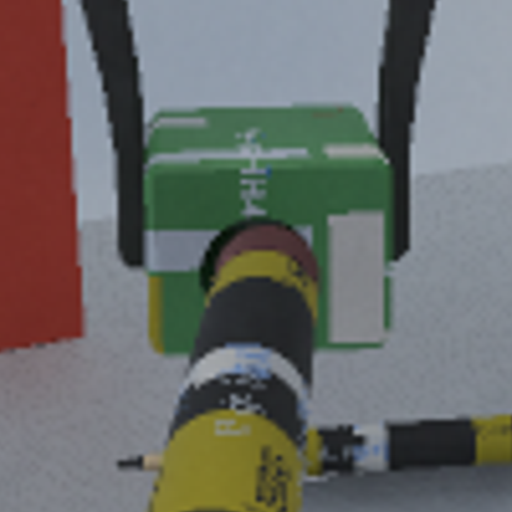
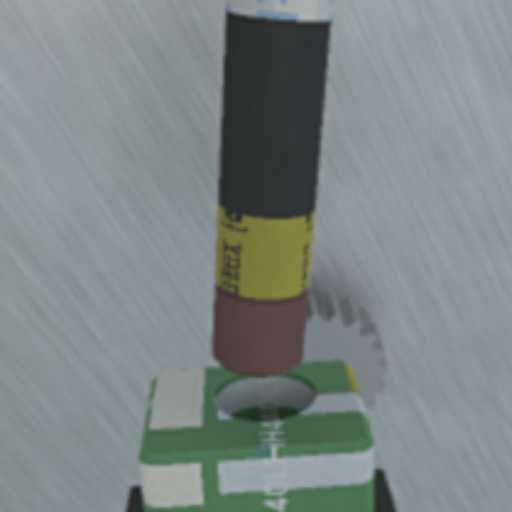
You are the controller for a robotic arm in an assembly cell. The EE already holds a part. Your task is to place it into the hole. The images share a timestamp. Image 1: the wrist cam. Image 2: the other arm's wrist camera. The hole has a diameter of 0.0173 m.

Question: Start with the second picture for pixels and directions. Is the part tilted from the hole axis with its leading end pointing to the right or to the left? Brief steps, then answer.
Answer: Leading end at [257, 359]
50 mm back along its center line: [277, 40]
If it were straight, that would be at [242, 39]
The difference has a component of 35.0 px to the right
At about 7.2 px/mm, that's 35.0 / 7.2 = 4.9 mm
Its rear end leans asin(4.9 / 50) = 6° that way, so its leading end points to the left
Final answer: Left
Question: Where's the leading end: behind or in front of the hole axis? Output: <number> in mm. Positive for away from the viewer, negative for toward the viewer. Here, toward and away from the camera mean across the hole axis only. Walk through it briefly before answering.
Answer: The second picture: leading end at [257, 359], hole at [265, 394]
The first picture: leading end at [268, 274], hole at [258, 274]
Let g be the gap along the axis, d the offset away from the second picture's camera, and s the offset to the right in the second picture
s ≈ -1.0 mm
In the second picture it looks 5.8 mm out along the axis: 0.87 g + 0.49 d = 5.8
In the first picture it looks 0.1 mm out along the axis: 0.27 g + 0.95 d - 0.13 s = 0.1
Solving: g = 8.0 mm, d = -2.3 mm
Final answer: -2.3
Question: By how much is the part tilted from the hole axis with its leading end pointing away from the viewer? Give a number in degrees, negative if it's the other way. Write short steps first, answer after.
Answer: If it were straight, the part would be seen about 63° from end-on
It's seen about 63° from end-on
Its rear end leans 63 - 63 = 0°
Final answer: 0
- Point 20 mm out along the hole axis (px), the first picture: [264, 314]
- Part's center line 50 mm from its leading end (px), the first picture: [246, 395]
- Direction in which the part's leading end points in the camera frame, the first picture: [0.00, -0.21, 0.98]
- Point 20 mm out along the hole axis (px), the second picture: [260, 285]
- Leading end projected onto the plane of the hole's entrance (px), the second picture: [259, 402]
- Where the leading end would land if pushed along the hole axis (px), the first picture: [265, 259]
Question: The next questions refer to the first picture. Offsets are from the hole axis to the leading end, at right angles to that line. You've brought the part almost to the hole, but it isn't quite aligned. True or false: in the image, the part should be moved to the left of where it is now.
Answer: True
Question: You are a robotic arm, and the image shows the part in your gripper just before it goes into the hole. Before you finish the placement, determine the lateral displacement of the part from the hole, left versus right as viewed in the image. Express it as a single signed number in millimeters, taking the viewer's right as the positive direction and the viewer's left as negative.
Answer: +1.4 mm
